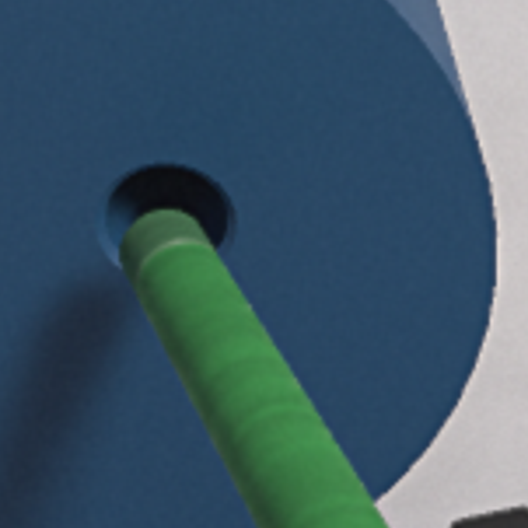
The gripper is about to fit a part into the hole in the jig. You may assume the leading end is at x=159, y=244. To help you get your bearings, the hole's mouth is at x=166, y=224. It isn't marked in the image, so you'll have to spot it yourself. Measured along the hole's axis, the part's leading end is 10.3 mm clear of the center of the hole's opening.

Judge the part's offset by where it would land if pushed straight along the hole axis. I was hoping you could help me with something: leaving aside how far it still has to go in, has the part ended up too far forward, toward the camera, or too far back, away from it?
forward
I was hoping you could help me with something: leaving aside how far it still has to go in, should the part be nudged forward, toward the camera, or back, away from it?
back
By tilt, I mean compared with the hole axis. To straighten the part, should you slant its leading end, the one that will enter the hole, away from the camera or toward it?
toward
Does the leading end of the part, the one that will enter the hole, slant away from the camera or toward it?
away
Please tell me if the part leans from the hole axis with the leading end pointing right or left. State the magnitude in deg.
left, 17 degrees
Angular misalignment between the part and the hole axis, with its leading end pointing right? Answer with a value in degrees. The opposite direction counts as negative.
-17
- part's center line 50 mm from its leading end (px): x=314, y=514
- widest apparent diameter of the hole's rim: 124 px
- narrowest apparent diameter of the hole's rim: 105 px
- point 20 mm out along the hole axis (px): x=160, y=320
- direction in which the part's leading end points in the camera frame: [-0.41, -0.45, 0.80]
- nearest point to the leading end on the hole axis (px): x=163, y=271
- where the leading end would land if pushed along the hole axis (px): x=162, y=198
